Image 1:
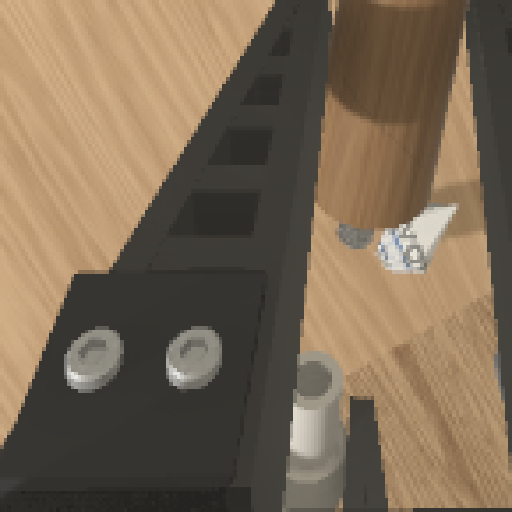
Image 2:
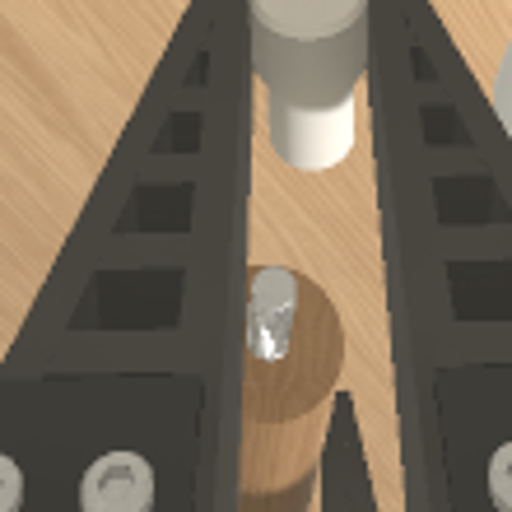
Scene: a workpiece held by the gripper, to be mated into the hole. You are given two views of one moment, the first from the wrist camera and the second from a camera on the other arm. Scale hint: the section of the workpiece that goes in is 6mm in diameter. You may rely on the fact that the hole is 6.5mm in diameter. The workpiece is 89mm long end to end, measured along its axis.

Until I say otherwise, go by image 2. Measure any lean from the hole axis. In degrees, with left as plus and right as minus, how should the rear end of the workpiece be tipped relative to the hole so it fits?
-6°

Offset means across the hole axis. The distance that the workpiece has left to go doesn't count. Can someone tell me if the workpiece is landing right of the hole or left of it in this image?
It's landing left of it.

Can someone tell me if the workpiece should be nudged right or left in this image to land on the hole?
It should be nudged right.
